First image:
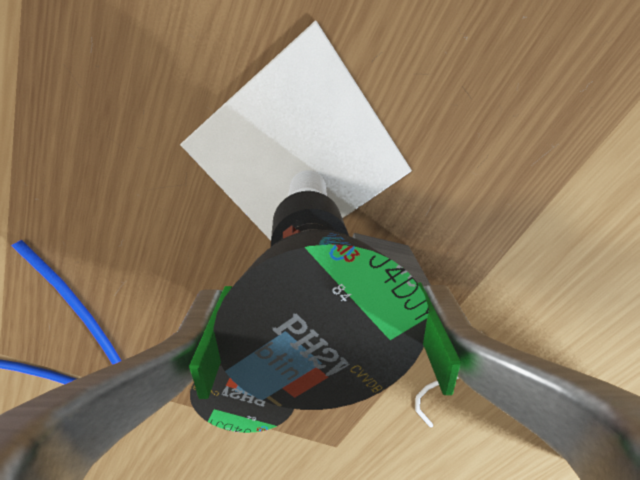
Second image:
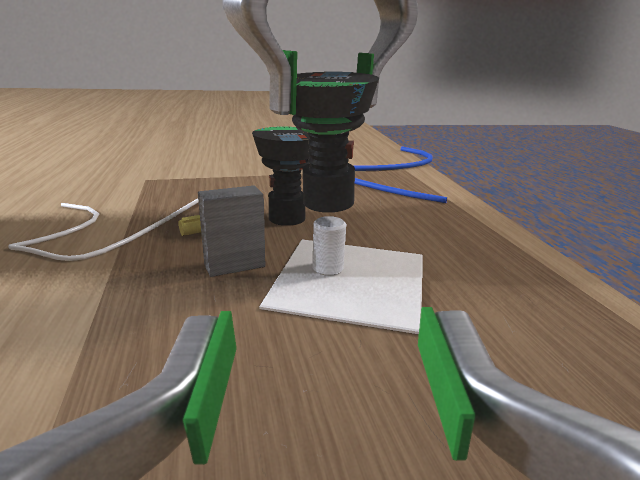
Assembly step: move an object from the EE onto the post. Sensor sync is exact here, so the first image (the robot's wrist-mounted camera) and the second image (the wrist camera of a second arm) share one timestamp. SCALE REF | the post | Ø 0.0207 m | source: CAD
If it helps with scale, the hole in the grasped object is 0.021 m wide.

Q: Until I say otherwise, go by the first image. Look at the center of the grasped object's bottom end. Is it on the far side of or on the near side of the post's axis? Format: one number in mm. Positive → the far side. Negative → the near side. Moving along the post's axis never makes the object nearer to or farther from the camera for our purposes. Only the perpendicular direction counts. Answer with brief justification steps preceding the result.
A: The first image: leading end at (307, 223), post at (307, 209)
The second image: leading end at (328, 202), post at (330, 221)
Let g be the gap along the axis, d the offset away from the first image's camera, and s the offset to the right in the first image
s ≈ 0.2 mm
In the first image it looks 6.4 mm out along the axis: 0.38 g + 0.93 d = 6.4
In the second image it looks 11.9 mm out along the axis: 0.92 g + 0.29 d - 0.25 s = 11.9
Solving: g = 12.4 mm, d = 1.8 mm
Answer: 1.8
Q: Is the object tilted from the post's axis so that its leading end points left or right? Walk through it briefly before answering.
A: Leading end at (307, 223)
50 mm back along its center line: (316, 287)
If it were straight, that would be at (305, 289)
The difference has a component of 11.1 px right
At about 3.16 px/mm, that's 11.1 / 3.16 = 3.5 mm
Its back end leans asin(3.5 / 50) = 4° that way, so its leading end points left
Answer: Left
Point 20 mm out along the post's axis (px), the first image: (306, 226)
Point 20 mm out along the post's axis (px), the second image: (331, 191)
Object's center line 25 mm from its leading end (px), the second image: (328, 163)
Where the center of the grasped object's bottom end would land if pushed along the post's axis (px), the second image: (328, 220)
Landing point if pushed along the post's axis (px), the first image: (307, 212)
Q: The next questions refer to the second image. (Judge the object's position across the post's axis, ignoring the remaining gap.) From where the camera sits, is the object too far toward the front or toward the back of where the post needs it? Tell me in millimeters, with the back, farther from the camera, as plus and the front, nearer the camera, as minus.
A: +1.3 mm
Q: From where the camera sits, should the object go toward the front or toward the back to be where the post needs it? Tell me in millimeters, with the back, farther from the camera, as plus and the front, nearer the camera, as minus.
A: -1.3 mm
